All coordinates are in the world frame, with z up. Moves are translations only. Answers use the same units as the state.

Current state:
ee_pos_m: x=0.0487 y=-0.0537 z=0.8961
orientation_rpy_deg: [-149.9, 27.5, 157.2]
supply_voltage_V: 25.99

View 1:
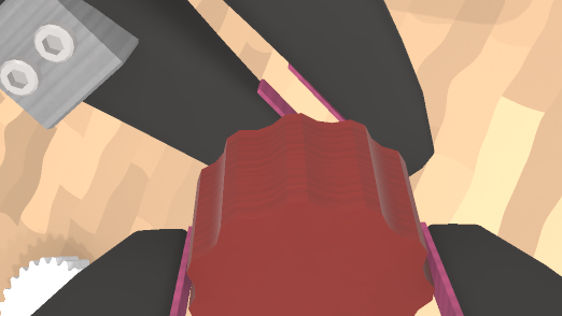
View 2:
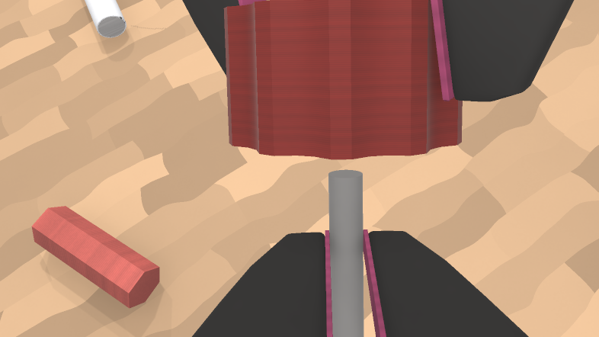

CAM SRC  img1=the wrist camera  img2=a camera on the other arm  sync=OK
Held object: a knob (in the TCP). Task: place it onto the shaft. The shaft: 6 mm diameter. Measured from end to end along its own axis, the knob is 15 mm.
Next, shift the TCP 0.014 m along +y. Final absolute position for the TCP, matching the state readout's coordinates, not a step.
x=0.0487 y=-0.0397 z=0.8961
